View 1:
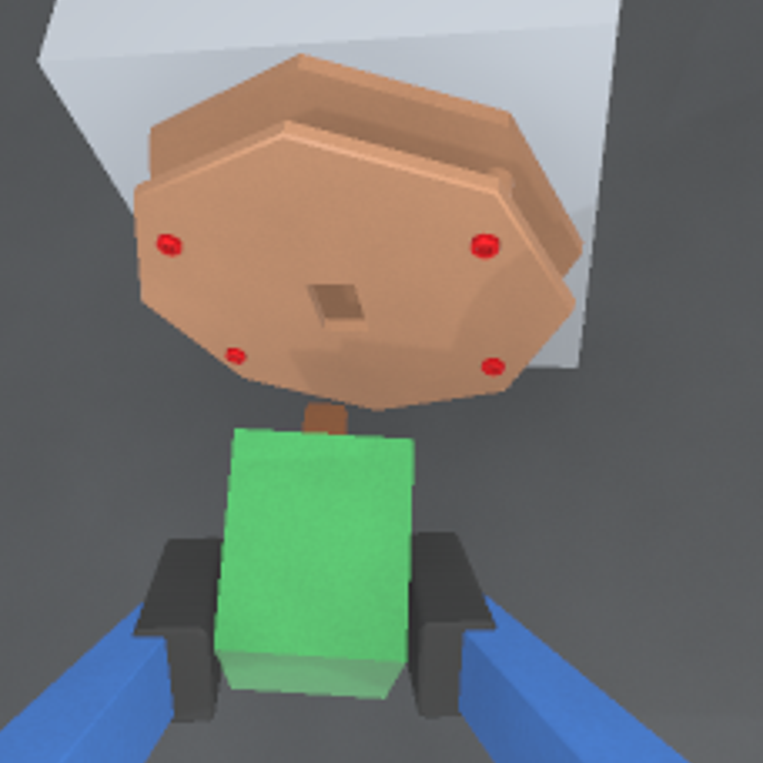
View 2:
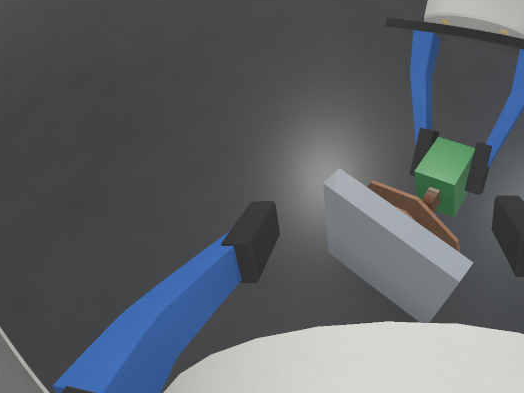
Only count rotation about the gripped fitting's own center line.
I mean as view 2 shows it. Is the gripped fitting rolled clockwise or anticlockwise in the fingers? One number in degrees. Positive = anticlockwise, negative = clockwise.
+1.1
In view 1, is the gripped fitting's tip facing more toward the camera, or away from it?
away
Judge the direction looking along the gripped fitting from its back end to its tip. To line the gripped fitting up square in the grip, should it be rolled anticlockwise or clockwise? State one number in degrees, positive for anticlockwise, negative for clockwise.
+1.1
